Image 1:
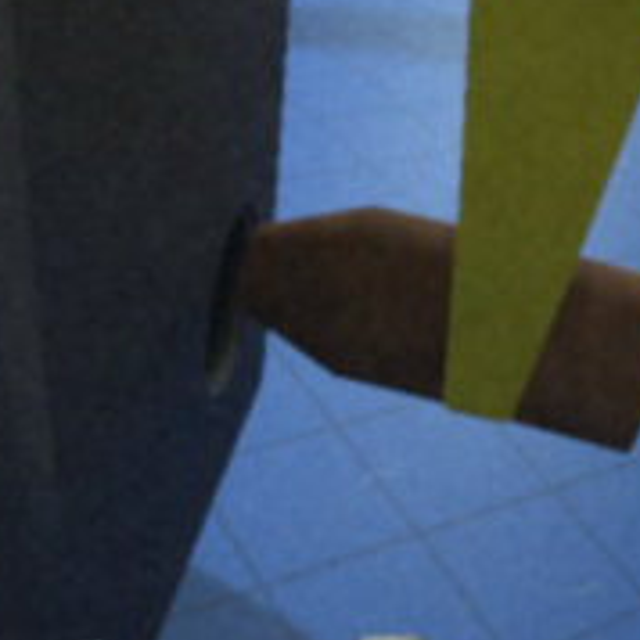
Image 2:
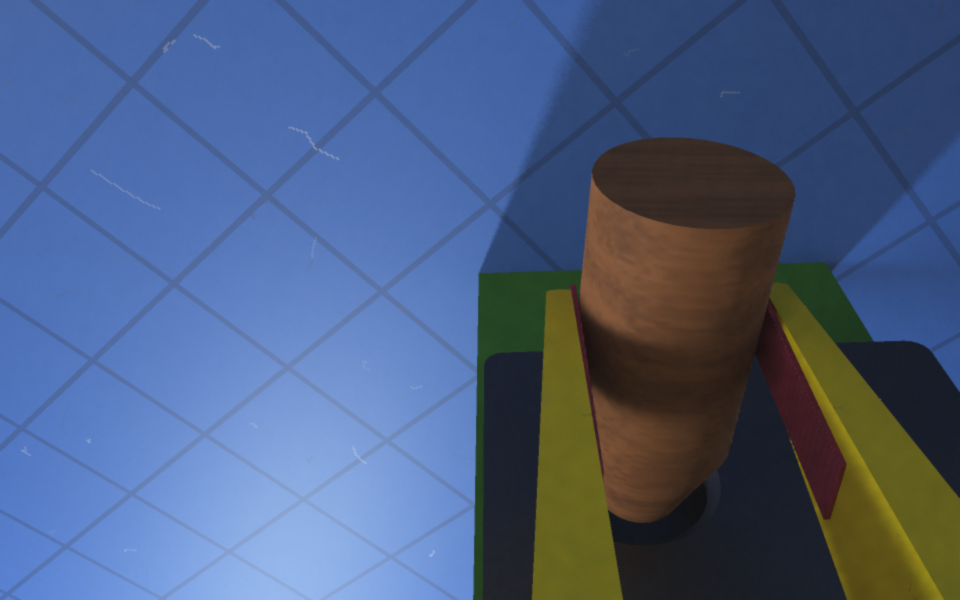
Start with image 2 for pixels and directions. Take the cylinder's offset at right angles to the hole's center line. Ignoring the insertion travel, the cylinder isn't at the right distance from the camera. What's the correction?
Move it farther from the camera.
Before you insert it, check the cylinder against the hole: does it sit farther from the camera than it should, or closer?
Closer
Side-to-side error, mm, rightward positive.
0.9 mm
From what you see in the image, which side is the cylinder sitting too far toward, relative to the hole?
The right
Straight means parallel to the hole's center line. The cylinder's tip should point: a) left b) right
b
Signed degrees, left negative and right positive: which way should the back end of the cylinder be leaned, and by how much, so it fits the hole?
-3°
